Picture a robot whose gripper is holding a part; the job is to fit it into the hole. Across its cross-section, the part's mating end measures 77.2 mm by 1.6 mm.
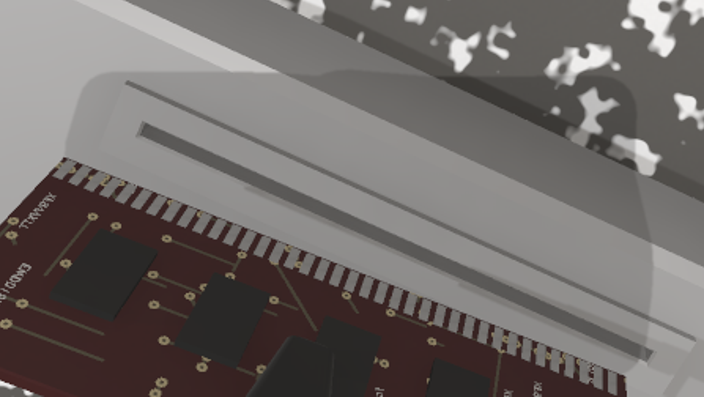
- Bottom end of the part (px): (349, 272)
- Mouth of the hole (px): (402, 247)
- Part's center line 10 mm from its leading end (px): (328, 328)
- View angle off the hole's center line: 35°
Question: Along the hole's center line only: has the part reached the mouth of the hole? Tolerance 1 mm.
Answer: No
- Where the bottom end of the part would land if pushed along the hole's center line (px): (364, 230)
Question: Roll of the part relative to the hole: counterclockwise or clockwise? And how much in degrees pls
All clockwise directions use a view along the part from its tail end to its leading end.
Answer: Counterclockwise, 3°
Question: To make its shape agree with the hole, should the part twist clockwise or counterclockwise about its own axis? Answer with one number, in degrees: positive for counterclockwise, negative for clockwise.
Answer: -3
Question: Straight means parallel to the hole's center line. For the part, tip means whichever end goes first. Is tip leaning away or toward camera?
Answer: toward
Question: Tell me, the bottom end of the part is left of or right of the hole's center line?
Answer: Left
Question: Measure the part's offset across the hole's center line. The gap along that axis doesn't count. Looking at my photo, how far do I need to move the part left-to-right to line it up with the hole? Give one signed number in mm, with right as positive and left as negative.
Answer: +5.6 mm
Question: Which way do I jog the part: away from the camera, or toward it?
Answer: away
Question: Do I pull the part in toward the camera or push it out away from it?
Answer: Push it out away from the camera, 0.8 mm.
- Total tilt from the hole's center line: 5°
